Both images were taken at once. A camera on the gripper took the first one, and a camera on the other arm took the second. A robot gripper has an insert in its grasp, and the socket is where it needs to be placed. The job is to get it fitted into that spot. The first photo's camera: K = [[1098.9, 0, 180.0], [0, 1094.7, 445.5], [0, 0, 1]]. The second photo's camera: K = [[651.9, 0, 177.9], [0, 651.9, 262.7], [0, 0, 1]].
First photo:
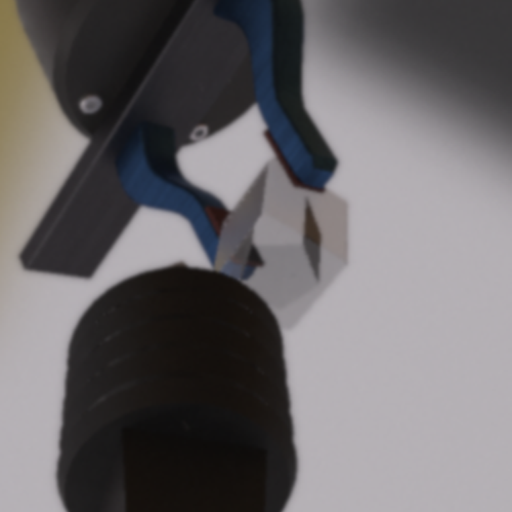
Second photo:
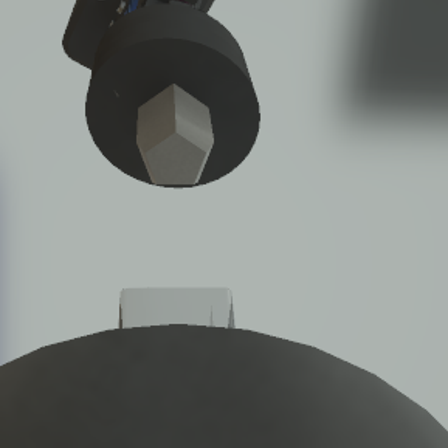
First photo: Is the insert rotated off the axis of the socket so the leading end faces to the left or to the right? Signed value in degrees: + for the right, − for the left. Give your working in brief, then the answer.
Leading end at (174, 289)
30 mm back along its center line: (175, 408)
If it were straight, that would be at (149, 395)
The difference has a component of 28.1 px to the right
At about 6.63 px/mm, that's 28.1 / 6.63 = 4.2 mm
Its tail end leans asin(4.2 / 30) = 8° that way, so its leading end points to the left
Answer: -8
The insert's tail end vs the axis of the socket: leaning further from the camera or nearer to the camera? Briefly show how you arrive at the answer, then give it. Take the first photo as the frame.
If it were straight, the insert would be seen about 33° from end-on
It's seen about 37° from end-on
Its tail end leans 37 - 33 = 4° further from the camera, so its leading end points nearer to the camera
Answer: Further
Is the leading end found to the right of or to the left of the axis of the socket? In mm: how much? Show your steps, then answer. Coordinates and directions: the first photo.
Leading end at (174, 289), socket at (278, 275)
Gap along the axis ≈ 23.0 mm
Pushed straight in, it lands at (190, 223)
Its miss has a component of 95.5 px to the left
Scale that way ≈ 5.3 px/mm
Offset = 95.5 / 5.3 = 18.0 mm
Answer: 18.0 mm left
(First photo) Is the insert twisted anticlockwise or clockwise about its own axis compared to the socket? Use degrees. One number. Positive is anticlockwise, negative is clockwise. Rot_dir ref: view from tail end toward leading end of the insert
18
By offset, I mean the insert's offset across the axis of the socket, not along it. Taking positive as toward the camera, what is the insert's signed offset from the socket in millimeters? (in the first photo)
+7.9 mm
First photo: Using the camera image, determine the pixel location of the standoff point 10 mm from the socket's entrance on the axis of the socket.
(275, 303)
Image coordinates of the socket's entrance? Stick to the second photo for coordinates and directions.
(175, 320)
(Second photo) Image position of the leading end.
(175, 161)
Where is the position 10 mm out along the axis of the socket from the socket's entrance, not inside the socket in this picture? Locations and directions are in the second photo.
(174, 281)
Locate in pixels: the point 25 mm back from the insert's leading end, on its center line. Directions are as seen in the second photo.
(172, 108)
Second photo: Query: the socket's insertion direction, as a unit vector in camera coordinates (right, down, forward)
[0.02, 0.71, -0.70]
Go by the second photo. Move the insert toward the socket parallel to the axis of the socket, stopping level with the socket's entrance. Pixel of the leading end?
(178, 245)
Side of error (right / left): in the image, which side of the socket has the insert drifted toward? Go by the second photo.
Right
